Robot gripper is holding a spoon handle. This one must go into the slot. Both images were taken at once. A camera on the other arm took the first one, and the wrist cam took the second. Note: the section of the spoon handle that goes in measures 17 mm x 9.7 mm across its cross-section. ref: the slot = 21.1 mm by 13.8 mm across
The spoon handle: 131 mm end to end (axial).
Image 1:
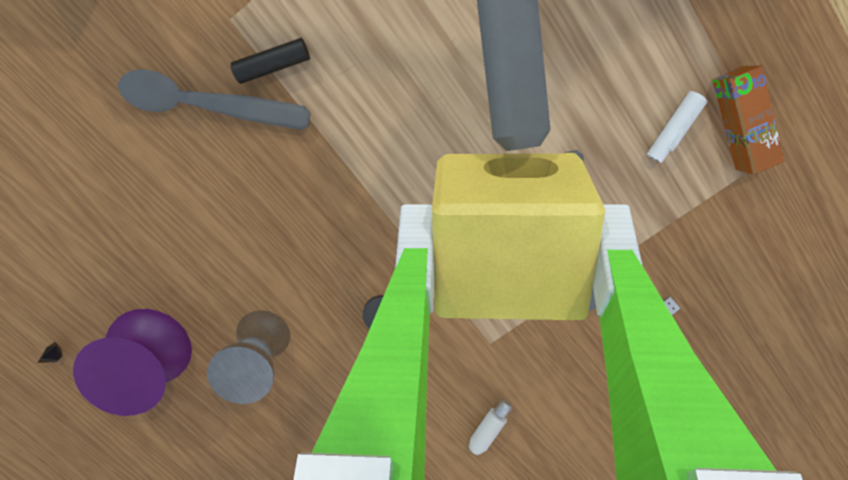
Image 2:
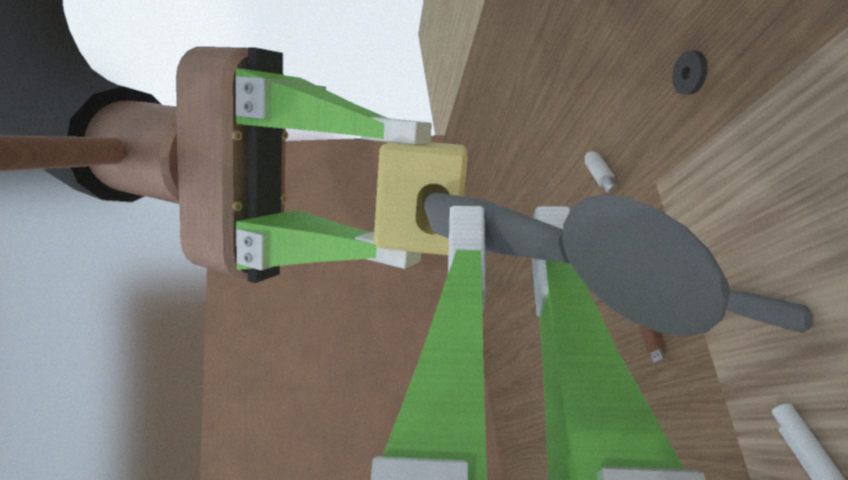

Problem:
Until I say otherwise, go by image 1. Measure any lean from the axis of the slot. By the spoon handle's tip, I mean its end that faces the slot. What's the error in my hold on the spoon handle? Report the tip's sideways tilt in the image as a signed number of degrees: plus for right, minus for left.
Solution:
10°
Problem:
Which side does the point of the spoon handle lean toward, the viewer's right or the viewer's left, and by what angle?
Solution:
The viewer's right, 10°
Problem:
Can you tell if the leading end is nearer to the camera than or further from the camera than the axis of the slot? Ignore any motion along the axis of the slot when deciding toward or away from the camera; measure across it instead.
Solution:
Further
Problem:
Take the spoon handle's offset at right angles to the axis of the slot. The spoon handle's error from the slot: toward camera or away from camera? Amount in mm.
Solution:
Away from camera, 1.5 mm.
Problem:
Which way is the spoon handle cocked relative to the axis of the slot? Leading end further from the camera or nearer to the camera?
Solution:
Nearer
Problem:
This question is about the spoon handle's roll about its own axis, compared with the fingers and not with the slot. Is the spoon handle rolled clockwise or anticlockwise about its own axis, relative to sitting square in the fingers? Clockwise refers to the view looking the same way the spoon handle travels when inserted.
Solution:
Anticlockwise
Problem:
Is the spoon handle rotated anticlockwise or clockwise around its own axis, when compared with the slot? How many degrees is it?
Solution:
Anticlockwise, 24°
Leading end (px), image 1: x=523, y=148
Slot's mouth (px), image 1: x=520, y=167
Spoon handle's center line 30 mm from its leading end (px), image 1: x=511, y=38
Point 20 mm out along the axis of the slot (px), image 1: x=525, y=97
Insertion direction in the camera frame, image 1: [0.04, 0.85, 0.53]
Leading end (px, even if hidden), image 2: x=435, y=213
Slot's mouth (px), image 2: x=433, y=209
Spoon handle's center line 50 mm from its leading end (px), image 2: x=491, y=227
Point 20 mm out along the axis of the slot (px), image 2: x=430, y=219
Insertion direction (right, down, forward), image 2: [0.07, -0.23, 0.97]
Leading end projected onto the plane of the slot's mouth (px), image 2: x=436, y=210
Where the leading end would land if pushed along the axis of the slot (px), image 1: x=522, y=165
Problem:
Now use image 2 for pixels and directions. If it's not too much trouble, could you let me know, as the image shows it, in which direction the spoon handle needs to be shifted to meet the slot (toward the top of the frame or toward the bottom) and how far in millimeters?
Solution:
Toward the top of the frame, 0.6 mm
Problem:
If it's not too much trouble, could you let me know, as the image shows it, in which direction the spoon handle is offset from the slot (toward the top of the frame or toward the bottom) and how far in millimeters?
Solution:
Toward the bottom of the frame, 0.6 mm
